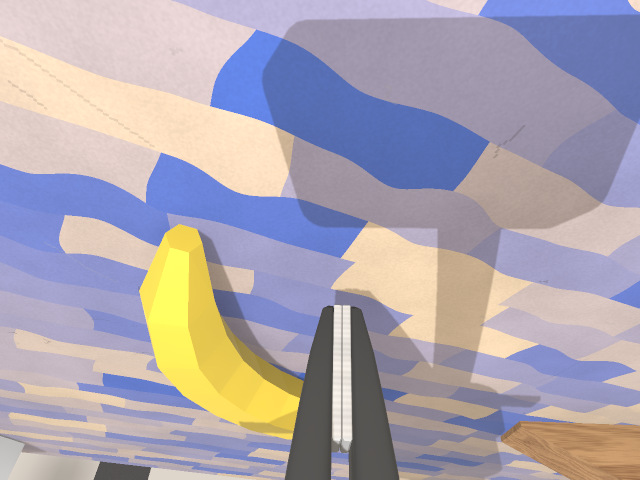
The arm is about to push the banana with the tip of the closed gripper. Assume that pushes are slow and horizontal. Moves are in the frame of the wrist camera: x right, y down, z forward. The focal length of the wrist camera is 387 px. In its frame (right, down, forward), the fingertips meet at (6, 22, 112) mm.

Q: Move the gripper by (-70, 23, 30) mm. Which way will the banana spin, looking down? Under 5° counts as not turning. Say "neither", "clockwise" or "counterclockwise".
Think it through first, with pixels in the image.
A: The push goes from (341, 314) to (147, 360).
In the image, it goes mostly left.
The center of mass is at (251, 378).
The push's line passes above the center of mass.
Pushing left, above the center of mass, turns it counterclockwise.
Answer: counterclockwise
